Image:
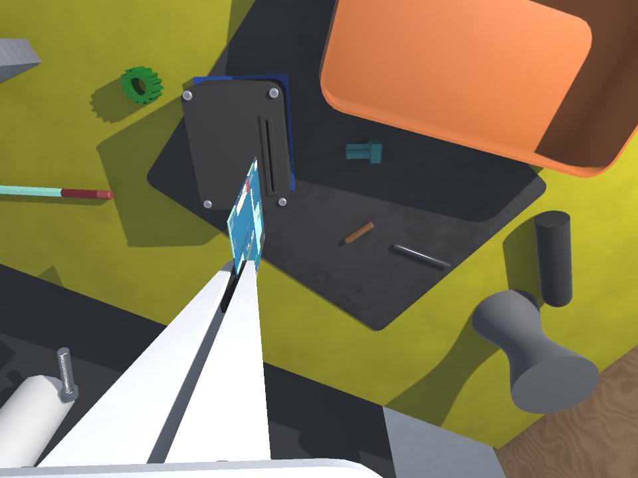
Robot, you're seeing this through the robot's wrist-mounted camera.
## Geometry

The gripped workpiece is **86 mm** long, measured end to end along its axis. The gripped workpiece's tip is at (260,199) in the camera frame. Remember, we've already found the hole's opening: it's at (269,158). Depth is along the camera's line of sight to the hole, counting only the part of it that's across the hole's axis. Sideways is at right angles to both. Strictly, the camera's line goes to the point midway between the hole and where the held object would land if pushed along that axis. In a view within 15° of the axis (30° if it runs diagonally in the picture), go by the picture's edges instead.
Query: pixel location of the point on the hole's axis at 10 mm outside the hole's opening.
(268,162)

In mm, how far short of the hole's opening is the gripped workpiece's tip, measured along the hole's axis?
58.5 mm

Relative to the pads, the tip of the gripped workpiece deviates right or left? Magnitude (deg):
1° left

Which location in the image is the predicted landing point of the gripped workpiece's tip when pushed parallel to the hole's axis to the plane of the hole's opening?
(269,169)

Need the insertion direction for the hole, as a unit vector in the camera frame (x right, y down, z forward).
[-0.02, -0.48, 0.88]

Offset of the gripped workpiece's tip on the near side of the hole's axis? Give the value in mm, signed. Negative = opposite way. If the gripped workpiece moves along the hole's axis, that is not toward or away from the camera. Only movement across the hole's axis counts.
-9.0

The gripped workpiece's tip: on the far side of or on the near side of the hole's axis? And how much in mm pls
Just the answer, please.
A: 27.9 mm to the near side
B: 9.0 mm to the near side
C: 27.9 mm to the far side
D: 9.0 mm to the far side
D
